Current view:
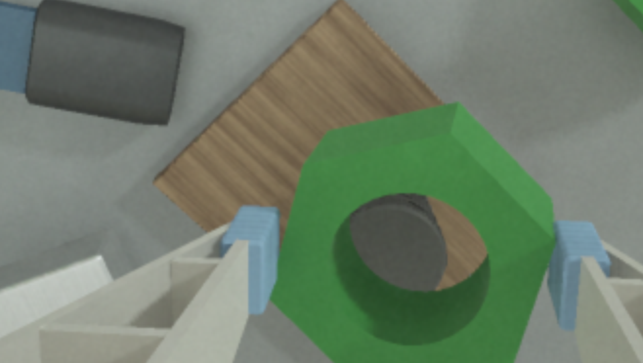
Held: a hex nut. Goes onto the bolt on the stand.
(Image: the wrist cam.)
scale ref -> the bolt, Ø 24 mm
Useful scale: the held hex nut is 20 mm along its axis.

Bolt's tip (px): [388, 261]
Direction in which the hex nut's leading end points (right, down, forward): [0.13, -0.26, 0.96]
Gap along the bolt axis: 24.1 mm
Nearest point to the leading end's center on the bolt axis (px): [401, 315]
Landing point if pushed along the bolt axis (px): [405, 180]

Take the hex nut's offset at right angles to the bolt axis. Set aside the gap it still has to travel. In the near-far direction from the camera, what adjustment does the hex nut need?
Move it farther from the camera.

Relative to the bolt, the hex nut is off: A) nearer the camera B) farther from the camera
A

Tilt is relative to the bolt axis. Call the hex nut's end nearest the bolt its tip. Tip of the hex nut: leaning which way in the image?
Right

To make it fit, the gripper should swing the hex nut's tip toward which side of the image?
Left
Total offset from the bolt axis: 17.0 mm
